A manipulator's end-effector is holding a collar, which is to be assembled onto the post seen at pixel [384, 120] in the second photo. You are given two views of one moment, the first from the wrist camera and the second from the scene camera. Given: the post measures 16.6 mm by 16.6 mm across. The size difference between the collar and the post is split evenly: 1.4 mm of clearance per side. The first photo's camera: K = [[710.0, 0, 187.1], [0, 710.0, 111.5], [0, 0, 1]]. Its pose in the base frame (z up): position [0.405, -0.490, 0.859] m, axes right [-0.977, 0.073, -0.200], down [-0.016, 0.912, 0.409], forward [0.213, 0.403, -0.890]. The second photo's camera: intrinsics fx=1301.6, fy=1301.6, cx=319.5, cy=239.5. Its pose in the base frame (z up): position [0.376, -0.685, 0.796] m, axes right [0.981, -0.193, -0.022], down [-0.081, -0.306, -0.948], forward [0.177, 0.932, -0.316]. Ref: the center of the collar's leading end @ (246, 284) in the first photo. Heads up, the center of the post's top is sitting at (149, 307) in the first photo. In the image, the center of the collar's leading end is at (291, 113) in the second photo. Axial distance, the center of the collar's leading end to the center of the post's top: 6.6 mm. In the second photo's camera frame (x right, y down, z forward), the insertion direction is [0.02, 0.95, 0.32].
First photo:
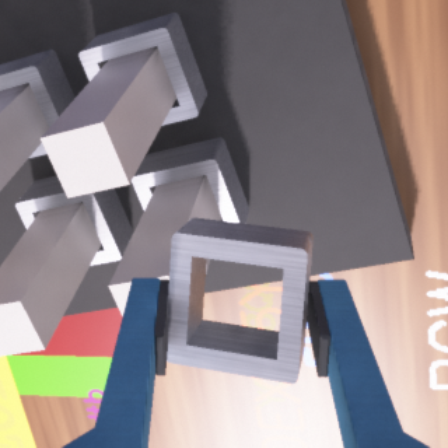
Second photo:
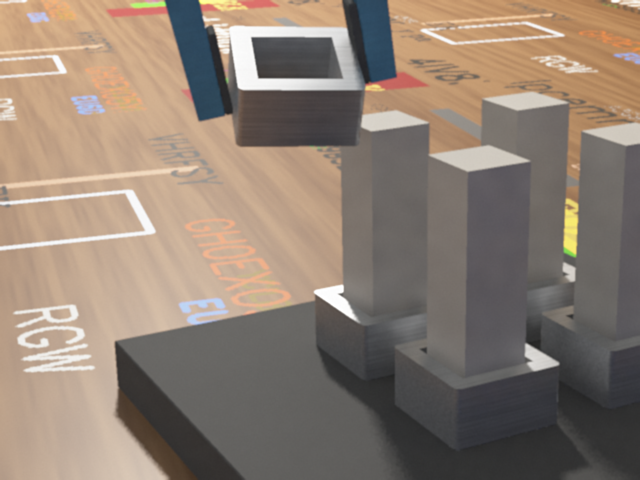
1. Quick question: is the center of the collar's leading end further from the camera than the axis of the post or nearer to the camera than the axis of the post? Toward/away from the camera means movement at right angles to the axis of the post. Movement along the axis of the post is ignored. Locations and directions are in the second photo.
Nearer
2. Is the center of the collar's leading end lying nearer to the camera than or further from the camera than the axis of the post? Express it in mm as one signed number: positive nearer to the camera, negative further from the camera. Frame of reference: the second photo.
+19
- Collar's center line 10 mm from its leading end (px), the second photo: (294, 77)
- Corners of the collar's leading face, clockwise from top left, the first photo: (189, 216), (313, 231), (304, 355), (182, 335)
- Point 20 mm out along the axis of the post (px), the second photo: (383, 41)
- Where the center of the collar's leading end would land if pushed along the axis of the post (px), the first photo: (249, 267)
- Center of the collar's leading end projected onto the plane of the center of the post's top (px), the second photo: (292, 140)
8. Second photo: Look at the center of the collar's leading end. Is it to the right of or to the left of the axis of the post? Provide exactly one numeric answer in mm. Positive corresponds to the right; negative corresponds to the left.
-23
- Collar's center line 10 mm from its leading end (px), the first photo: (238, 299)
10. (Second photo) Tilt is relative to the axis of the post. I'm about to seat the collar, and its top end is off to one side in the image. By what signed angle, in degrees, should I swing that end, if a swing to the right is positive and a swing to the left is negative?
-6°
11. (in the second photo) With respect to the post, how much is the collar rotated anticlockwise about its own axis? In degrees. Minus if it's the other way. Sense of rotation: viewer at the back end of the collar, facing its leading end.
-19
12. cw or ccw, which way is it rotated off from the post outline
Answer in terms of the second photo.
cw
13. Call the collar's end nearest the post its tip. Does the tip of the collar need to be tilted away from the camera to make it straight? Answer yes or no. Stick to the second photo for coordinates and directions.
no
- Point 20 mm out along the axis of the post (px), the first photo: (127, 364)
